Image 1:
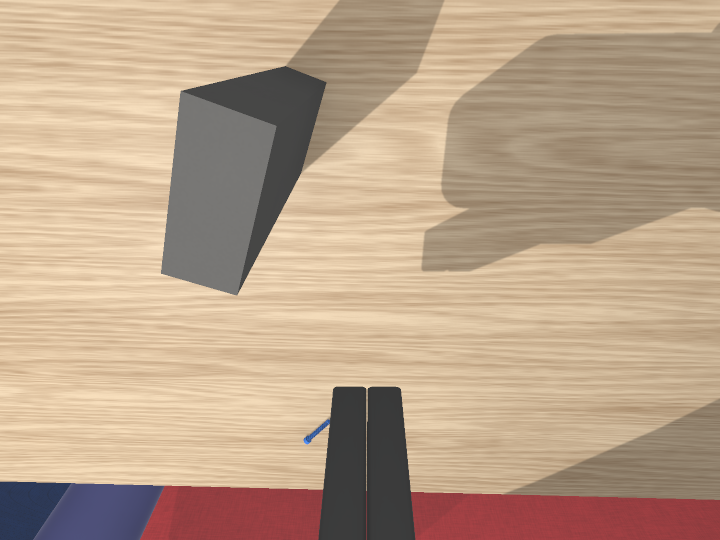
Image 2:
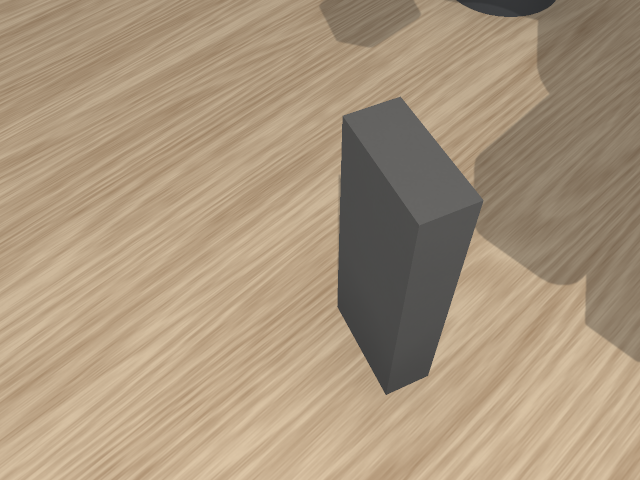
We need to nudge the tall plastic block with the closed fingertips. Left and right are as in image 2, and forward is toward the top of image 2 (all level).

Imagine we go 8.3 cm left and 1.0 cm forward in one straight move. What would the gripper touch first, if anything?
The tall plastic block
